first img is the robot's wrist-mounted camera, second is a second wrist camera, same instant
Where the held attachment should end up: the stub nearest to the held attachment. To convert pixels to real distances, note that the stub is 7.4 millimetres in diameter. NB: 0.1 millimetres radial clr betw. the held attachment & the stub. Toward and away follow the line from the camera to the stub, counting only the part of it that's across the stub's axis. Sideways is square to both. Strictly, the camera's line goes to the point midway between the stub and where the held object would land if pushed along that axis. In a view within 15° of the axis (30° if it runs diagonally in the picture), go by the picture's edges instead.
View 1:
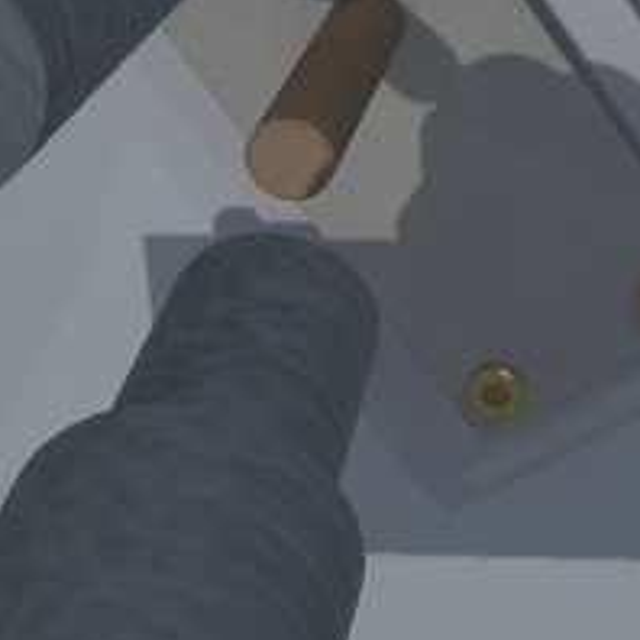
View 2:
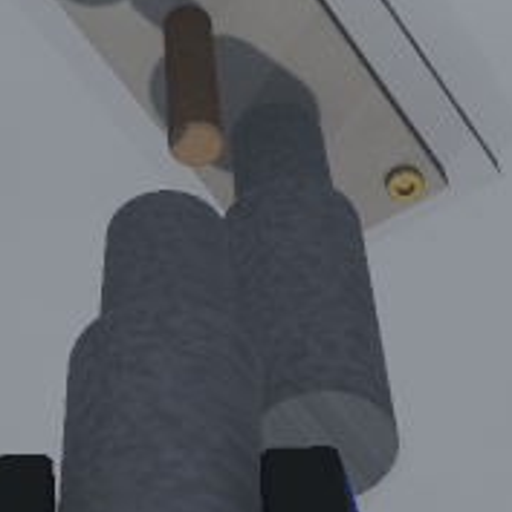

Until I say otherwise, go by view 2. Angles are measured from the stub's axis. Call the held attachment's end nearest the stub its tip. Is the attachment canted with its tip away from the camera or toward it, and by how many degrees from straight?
Tip away from the camera, 2°

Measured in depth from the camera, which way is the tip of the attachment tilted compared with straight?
Away from the camera

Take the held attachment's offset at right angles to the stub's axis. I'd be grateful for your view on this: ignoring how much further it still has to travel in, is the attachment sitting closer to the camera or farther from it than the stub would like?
closer

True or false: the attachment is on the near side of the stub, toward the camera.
True

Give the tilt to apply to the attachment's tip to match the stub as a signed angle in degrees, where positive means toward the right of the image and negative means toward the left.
-2°

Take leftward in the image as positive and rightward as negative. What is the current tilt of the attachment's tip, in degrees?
-2°
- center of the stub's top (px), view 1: (287, 163)
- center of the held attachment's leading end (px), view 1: (275, 322)
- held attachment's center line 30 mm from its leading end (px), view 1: (156, 623)
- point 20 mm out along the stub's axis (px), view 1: (217, 286)
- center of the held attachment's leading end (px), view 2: (167, 239)
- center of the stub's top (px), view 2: (196, 146)
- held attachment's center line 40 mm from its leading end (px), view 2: (161, 483)
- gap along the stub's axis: 21.8 mm
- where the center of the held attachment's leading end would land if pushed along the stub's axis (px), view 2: (163, 136)
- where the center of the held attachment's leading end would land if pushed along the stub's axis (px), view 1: (342, 183)

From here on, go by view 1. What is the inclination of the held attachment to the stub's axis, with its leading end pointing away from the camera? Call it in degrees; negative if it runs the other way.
-1
